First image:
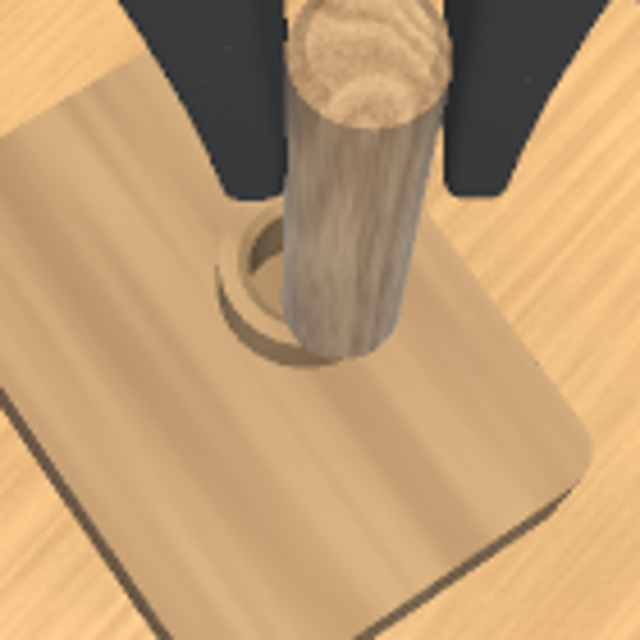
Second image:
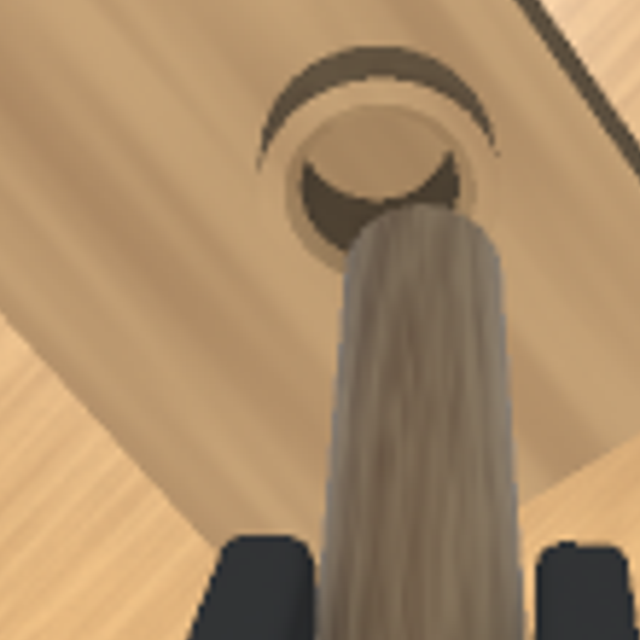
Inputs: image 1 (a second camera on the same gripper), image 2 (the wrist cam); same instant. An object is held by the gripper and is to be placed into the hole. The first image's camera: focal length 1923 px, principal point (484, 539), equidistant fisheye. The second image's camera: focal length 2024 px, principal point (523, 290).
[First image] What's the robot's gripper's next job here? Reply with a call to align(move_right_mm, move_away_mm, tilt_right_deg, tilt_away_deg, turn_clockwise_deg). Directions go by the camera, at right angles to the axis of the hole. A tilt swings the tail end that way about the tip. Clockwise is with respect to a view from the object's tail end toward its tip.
align(-4.6, 5.1, 2, 2, 0)
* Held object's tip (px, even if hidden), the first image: (340, 306)
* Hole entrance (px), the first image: (308, 260)
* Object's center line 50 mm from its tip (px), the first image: (360, 131)
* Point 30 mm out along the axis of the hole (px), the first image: (329, 153)
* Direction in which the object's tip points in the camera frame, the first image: [-0.10, 0.18, 0.98]
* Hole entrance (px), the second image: (380, 193)
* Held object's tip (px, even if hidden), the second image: (423, 267)
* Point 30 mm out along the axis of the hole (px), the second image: (392, 366)
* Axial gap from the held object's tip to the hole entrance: 2 mm
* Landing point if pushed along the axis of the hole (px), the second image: (422, 258)
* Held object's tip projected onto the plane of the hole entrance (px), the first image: (339, 312)

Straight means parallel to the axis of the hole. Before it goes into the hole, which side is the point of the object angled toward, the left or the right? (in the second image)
It's angled toward the right.

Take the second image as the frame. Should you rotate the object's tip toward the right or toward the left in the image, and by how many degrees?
Toward the left, 3°
